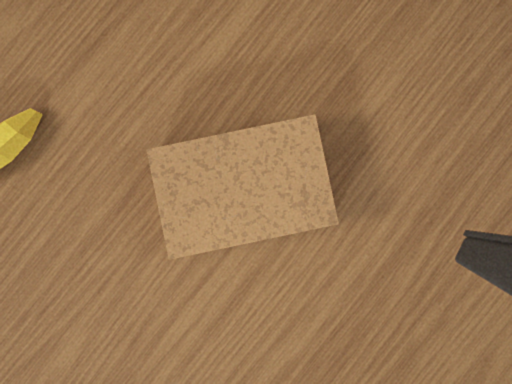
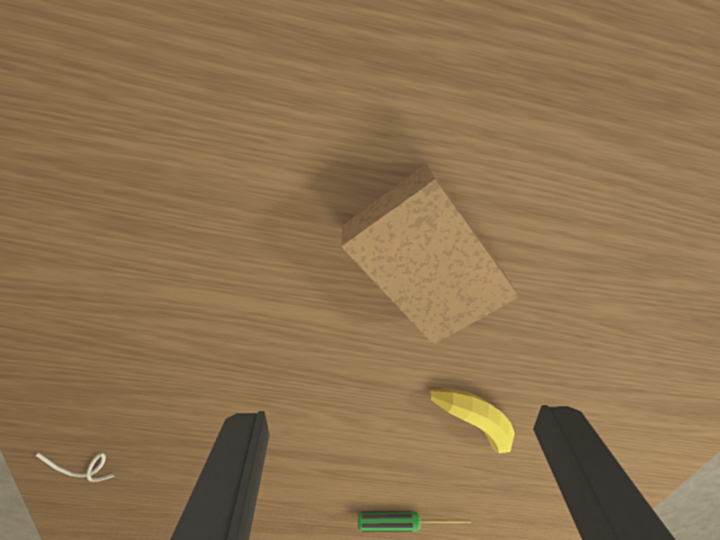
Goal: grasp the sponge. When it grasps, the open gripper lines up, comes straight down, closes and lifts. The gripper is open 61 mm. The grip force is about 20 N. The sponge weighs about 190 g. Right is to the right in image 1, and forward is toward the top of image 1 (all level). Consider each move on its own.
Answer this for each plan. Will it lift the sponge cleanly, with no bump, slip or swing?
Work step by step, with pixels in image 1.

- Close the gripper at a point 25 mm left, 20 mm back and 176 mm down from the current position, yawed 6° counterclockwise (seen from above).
Open fingertips: (307, 247) and (339, 160)
Their height above the table: 18 mm
Way in: clear.
The fingers overlap it by 13 mm from their tips.
They meet a corner or a slope.
That's too steep for friction to hold.
Answer: No.

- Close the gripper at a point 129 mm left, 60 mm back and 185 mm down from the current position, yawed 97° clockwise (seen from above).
Open fingertips: (130, 238) and (206, 287)
Their height above the table: 9 mm
Way in: clear.
Between the pads: nothing. They close 2 mm to the side of it.
Answer: No.
